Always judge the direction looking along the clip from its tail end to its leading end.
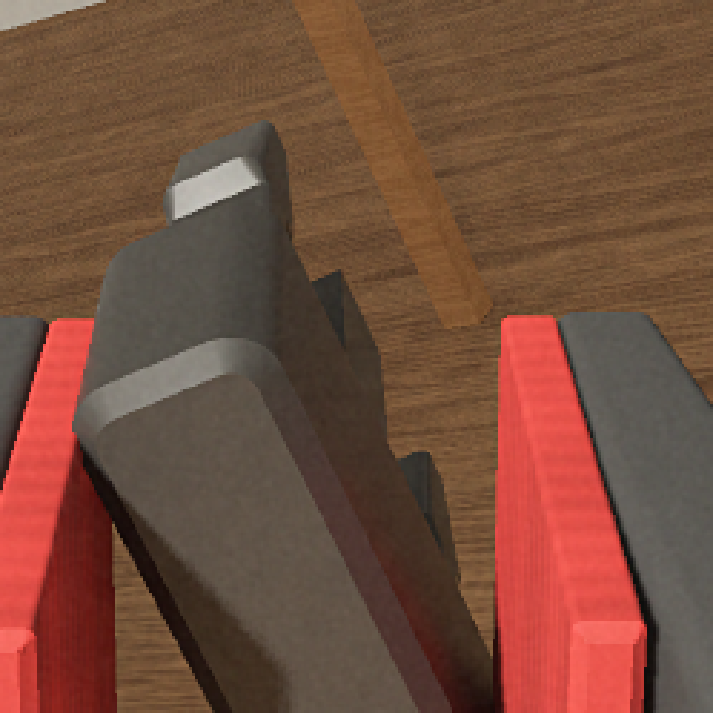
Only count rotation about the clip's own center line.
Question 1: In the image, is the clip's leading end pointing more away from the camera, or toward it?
Away
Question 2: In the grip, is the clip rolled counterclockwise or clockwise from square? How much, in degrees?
24° counterclockwise
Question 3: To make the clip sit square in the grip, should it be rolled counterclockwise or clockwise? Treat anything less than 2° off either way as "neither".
Clockwise
